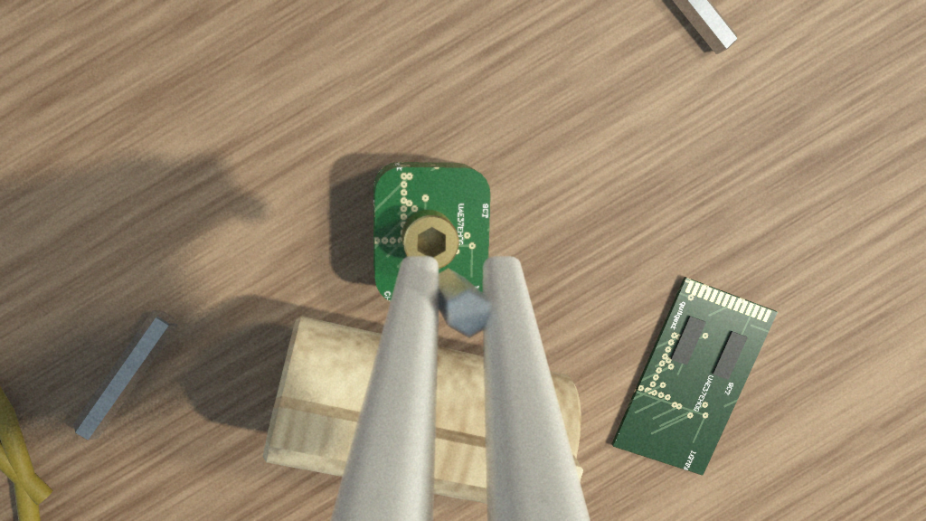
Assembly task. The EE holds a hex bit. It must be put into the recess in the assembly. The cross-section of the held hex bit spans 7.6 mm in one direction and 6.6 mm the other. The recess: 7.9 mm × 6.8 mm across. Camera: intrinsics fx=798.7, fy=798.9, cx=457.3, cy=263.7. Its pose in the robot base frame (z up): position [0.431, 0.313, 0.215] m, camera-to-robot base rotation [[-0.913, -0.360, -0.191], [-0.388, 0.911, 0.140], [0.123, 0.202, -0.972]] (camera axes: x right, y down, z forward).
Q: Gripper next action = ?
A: Tilt the hex bit's tail end 7 degrees down in the image, pivoting on its tip. Move the hex bit 2.9 mm up in the image. Then guide it straight in.
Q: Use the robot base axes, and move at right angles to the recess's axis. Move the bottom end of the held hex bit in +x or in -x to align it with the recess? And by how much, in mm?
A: 1.3 mm +x
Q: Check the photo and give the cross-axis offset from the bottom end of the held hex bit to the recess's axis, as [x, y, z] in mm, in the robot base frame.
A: [1.3, -2.6, 0.0]
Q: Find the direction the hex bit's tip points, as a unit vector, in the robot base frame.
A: [-0.07, 0.11, -0.99]
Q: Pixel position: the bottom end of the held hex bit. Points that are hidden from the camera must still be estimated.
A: [448, 287]
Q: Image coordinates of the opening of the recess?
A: [431, 242]
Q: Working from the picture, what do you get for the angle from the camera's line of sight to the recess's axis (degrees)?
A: 11
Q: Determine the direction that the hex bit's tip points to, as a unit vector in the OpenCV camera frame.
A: [-0.10, -0.07, 0.99]
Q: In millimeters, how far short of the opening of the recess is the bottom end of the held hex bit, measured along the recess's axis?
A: Hard to tell when looking along the axis: probably 24 to 44 mm. A look from the side would help.
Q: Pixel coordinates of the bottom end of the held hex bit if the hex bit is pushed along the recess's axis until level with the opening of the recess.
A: [432, 254]
